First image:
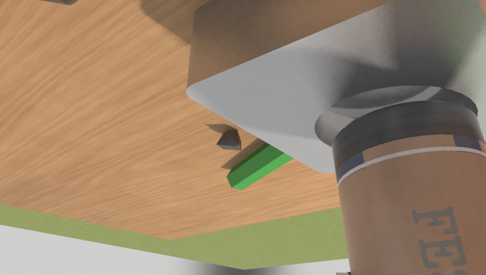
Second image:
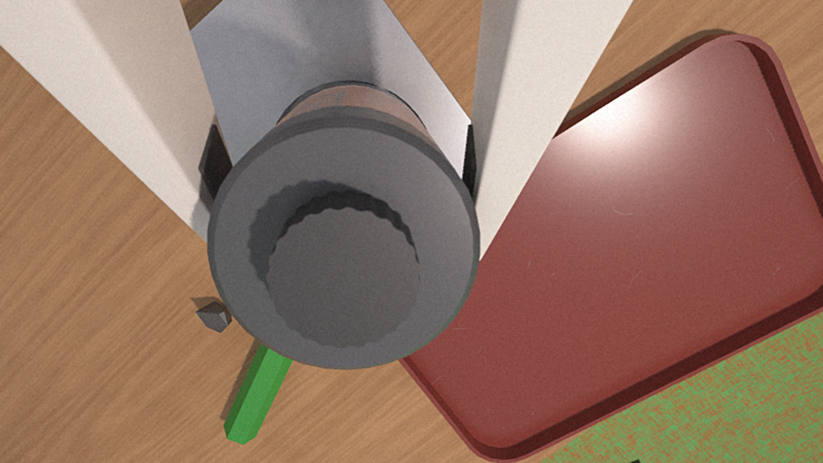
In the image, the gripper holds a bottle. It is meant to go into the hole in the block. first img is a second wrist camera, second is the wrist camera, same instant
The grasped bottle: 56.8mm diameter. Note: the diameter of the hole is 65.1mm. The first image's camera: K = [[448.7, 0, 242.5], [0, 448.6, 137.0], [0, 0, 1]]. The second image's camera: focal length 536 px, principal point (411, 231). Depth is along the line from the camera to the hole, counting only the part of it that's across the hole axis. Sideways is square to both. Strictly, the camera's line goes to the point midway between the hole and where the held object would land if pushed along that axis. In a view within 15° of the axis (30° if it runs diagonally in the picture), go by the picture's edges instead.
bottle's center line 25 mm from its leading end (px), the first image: (414, 191)
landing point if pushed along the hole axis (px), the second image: (355, 156)
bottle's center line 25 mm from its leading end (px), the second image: (353, 175)
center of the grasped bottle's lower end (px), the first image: (400, 134)
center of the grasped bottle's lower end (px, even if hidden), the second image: (354, 160)
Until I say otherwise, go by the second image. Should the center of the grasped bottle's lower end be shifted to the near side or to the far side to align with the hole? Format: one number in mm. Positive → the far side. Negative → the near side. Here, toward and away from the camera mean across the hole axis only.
4
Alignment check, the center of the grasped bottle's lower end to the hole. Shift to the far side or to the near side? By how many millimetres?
4 mm to the far side
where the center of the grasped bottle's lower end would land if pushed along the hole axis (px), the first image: (399, 121)
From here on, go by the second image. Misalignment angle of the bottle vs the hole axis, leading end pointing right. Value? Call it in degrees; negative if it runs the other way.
-4
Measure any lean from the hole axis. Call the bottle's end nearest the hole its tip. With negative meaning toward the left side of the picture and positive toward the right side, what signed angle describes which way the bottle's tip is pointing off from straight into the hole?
-4°
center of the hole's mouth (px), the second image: (351, 166)
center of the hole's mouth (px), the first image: (392, 125)
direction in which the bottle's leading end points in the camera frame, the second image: [-0.08, -0.33, 0.94]
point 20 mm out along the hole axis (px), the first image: (397, 169)
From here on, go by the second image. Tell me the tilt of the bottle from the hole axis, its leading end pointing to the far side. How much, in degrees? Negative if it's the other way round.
4
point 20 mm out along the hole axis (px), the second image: (345, 180)
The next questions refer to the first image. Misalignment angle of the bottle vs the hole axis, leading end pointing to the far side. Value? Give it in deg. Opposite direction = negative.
0
